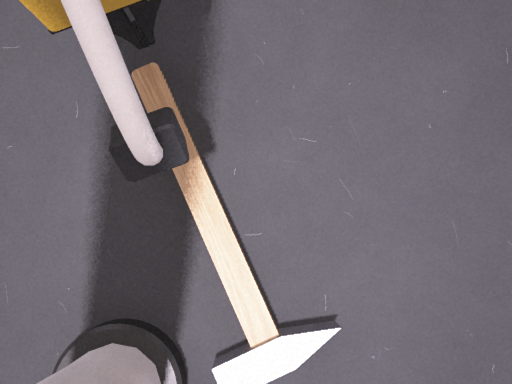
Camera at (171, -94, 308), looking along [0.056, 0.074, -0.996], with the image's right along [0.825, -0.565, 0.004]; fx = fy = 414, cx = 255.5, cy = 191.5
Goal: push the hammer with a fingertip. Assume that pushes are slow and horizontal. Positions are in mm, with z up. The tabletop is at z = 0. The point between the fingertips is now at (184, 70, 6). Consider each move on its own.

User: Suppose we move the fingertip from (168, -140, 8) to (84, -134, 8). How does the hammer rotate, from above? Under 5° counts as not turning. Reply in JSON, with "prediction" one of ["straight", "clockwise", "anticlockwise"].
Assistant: {"prediction": "anticlockwise"}

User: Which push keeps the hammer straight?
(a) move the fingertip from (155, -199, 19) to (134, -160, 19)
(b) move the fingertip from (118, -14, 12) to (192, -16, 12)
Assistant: (a)

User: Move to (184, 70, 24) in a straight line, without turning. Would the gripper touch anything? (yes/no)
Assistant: no

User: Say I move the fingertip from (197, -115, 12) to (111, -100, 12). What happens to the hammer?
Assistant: It slides, and turns counterclockwise by about 40° (seen from above).

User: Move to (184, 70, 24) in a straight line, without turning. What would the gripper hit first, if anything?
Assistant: Nothing

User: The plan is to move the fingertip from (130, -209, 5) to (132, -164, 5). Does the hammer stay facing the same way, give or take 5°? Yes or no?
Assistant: Yes
